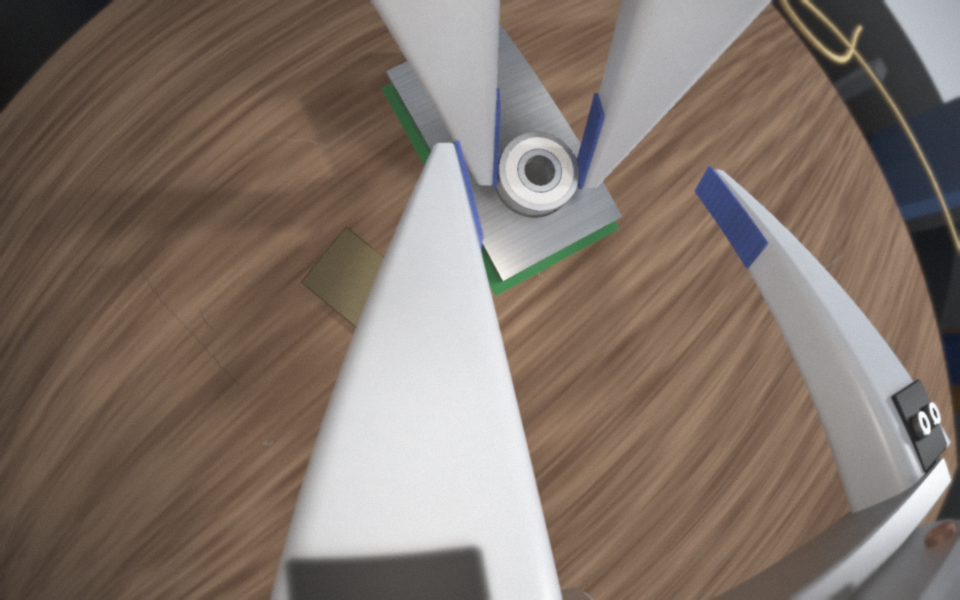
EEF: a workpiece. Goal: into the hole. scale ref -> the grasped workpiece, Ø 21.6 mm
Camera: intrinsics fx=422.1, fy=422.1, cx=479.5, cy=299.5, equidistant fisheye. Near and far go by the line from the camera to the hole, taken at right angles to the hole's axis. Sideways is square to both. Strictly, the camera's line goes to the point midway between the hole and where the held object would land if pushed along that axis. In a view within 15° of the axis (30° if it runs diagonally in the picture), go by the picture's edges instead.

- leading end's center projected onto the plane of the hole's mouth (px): [532, 177]
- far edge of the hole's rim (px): [550, 147]
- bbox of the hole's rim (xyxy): [493, 142, 571, 217]
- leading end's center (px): [533, 176]
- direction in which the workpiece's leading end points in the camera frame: [-0.06, -0.09, 0.99]
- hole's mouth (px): [533, 179]
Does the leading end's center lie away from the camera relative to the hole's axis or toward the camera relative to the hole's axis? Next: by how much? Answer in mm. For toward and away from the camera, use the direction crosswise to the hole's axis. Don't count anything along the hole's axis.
0 mm
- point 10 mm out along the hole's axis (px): [539, 168]
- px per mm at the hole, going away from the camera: 3.3
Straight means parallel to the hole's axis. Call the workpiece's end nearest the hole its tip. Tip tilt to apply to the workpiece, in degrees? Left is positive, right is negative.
-4°
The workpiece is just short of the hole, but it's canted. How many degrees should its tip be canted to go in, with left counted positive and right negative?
-4°
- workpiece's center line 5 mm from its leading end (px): [537, 173]
